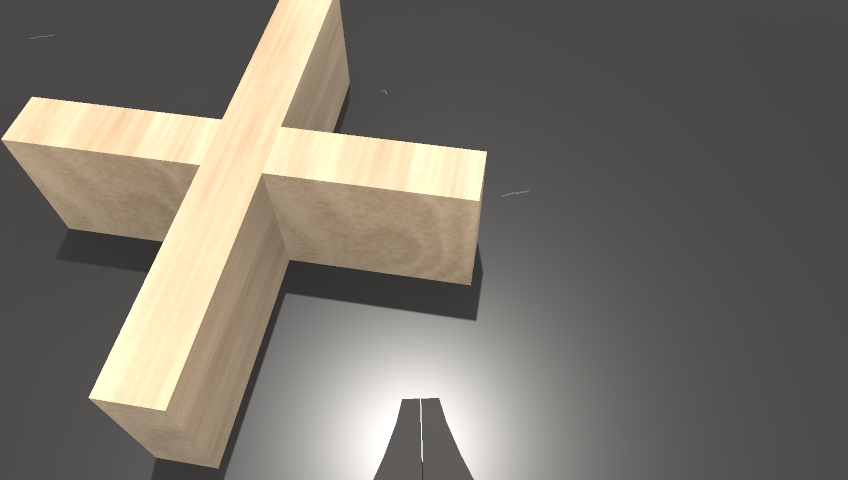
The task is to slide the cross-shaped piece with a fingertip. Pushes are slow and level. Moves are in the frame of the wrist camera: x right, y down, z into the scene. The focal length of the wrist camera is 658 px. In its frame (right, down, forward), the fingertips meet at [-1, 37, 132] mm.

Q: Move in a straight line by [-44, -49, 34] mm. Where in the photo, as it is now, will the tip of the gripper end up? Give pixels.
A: [248, 193]

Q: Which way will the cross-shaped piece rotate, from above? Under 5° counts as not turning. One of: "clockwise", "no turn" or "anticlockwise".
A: no turn

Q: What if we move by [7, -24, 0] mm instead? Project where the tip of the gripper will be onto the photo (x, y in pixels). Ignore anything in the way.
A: [456, 305]

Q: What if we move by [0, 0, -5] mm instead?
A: [421, 431]

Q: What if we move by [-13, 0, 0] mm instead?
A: [356, 424]
